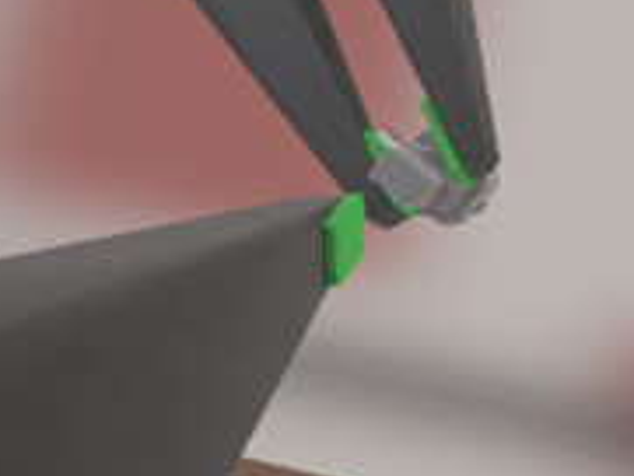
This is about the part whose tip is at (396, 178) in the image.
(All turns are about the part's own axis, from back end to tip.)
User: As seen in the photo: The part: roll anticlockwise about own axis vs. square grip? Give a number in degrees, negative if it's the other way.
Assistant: 20

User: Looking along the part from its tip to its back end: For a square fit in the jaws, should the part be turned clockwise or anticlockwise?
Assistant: Clockwise

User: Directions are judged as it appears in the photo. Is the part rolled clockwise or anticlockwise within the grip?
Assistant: Anticlockwise

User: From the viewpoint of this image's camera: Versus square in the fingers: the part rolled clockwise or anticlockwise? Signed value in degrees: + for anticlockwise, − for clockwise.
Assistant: 20
